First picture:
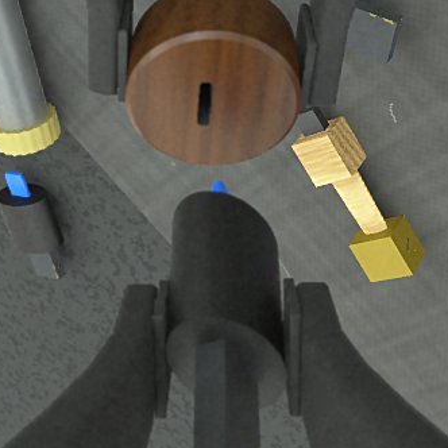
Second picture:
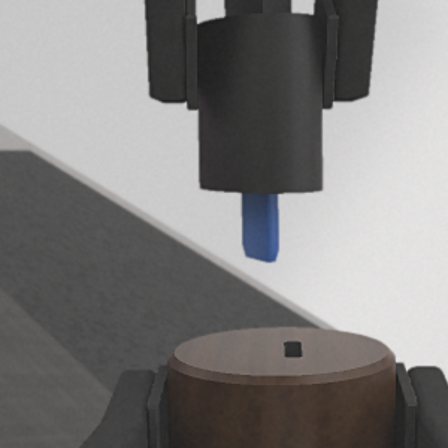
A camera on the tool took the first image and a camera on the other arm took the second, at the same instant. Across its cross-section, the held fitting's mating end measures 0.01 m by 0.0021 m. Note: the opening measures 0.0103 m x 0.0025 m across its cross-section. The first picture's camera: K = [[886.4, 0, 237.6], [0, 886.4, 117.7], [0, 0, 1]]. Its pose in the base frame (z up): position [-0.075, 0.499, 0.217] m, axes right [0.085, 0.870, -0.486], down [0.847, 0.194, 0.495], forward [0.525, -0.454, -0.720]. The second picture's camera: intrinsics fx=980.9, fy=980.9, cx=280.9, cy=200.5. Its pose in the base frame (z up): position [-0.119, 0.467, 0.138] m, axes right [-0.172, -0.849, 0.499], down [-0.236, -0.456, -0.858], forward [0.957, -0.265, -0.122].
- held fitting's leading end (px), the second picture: (260, 259)
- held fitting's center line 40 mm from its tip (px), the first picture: (228, 394)
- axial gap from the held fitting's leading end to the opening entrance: 11.1 mm
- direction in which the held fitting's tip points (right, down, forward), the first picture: [-0.02, -0.66, 0.75]
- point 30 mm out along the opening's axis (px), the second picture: (290, 134)
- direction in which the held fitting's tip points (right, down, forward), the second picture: [0.01, 1.00, 0.07]
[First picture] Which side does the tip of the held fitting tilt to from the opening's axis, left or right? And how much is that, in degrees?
0°
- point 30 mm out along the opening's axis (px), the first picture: (202, 229)
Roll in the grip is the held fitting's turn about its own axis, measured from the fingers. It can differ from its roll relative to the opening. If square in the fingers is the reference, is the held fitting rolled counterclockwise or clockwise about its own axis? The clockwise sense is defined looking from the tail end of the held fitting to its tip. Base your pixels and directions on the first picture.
counterclockwise
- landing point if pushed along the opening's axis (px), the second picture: (261, 332)
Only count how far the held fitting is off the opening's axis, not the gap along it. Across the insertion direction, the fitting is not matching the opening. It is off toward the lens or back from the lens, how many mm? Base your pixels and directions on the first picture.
Back from the lens, 12.1 mm.
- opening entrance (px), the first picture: (204, 104)
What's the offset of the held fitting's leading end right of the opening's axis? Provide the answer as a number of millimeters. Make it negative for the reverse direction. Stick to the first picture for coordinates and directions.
3.8
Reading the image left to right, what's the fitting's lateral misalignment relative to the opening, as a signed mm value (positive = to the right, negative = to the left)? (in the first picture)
+3.8 mm
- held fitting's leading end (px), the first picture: (225, 195)
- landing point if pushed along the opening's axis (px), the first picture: (225, 153)
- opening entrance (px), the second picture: (293, 349)
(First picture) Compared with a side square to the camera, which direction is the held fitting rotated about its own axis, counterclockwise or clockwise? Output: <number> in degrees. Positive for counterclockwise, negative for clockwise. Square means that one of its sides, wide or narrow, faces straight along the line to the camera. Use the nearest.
22
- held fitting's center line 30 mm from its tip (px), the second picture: (257, 59)
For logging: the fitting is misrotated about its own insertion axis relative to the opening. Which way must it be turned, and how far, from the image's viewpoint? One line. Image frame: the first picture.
clockwise 27 degrees
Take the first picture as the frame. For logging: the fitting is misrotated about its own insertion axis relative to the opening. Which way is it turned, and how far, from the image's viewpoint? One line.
counterclockwise 27 degrees
